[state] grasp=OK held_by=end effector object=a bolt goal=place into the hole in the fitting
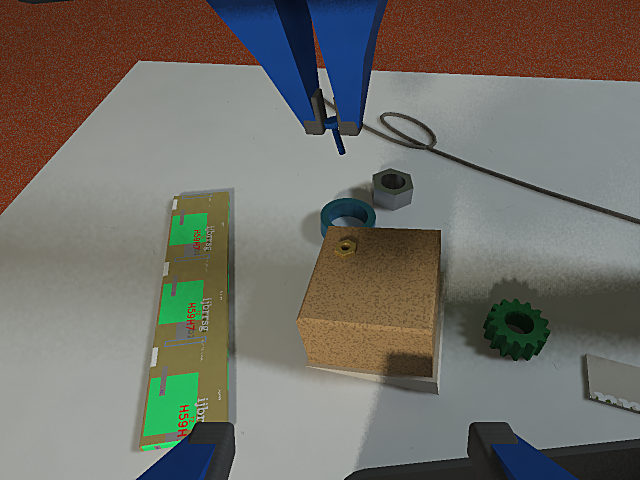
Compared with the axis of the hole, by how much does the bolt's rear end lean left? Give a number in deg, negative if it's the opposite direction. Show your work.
Tip at (342, 153)
10 mm back along its center line: (336, 133)
If it were straight, that would be at (339, 133)
The difference has a component of 3.1 px left
At about 2.38 px/mm, that's 3.1 / 2.38 = 1.3 mm
Its rear end leans asin(1.3 / 10) = 7° that way, so its tip points right
=> 7

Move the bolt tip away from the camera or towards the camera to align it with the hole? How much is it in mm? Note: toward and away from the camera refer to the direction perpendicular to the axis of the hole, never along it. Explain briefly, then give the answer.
Tip at (342, 153), hole at (345, 246)
Gap along the axis ≈ 47.6 mm
Pushed straight in, it lands at (355, 233)
Its miss has a component of 11.2 px away from the camera
Scale that way ≈ 1.36 px/mm
Offset = 11.2 / 1.36 = 8.2 mm
=> 8.2 mm towards
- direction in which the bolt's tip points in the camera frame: [0.29, 0.74, 0.60]
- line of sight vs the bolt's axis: 62 degrees
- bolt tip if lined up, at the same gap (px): (330, 166)
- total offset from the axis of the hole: 10.2 mm
